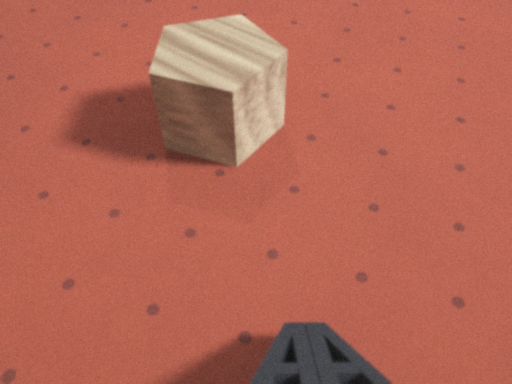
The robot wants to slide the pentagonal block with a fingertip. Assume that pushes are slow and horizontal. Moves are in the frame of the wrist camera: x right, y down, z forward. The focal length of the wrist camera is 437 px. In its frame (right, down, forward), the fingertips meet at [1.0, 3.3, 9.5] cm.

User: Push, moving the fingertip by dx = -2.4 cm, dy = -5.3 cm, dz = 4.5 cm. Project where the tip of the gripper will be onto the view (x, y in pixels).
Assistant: [214, 128]

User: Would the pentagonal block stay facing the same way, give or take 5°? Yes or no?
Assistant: Yes

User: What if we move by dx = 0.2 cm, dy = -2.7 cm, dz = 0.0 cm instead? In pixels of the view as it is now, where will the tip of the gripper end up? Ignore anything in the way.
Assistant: [312, 219]

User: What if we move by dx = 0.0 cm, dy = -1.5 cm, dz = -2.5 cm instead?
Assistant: [321, 301]

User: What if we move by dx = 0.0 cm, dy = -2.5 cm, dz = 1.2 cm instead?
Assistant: [298, 221]
